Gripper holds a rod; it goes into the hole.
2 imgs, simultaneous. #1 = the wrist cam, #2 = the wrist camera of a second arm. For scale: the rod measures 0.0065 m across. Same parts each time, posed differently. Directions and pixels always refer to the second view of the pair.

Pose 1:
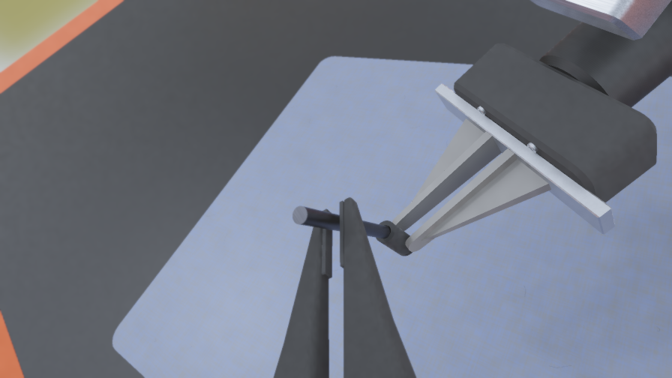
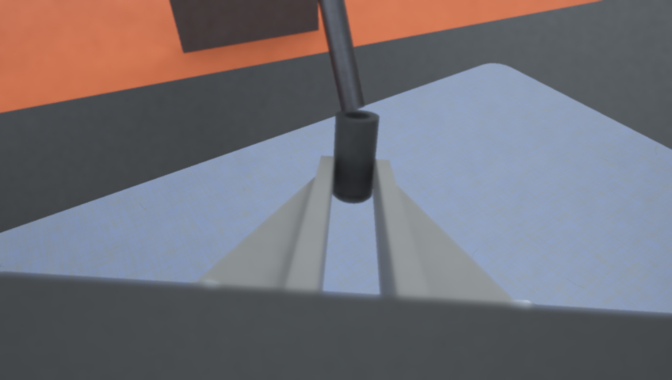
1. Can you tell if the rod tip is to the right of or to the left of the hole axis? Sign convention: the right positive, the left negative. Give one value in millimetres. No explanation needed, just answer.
-1

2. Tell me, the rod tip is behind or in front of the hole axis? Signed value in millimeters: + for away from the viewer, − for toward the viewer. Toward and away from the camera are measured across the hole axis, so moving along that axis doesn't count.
0

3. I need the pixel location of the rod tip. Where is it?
(353, 108)

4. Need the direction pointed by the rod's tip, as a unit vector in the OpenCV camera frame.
[0.21, 0.92, 0.33]

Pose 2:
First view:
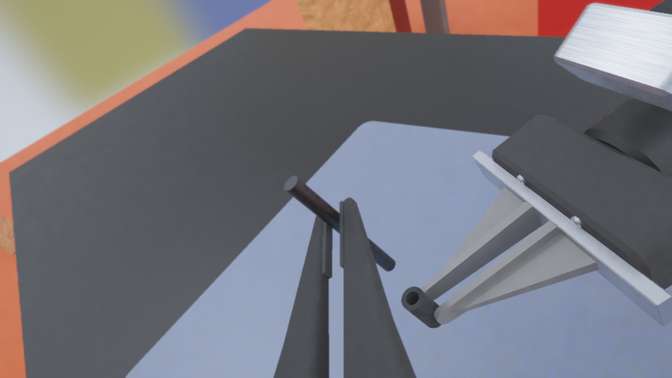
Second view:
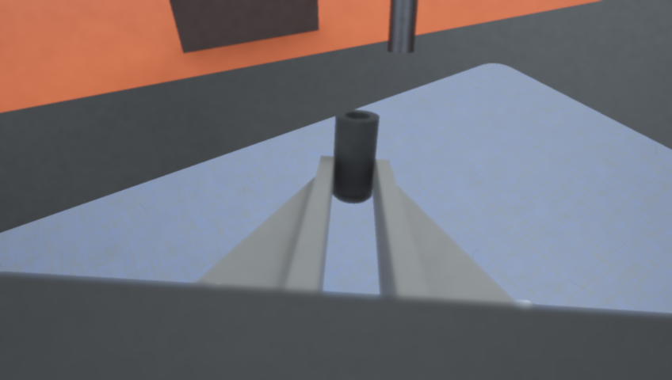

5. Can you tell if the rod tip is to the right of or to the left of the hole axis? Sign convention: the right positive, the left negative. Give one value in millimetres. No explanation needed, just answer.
9

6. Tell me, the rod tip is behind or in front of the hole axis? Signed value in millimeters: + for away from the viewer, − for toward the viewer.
-2

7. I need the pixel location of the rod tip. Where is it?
(400, 51)

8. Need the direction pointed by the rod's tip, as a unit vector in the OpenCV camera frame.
[-0.01, 0.91, 0.42]
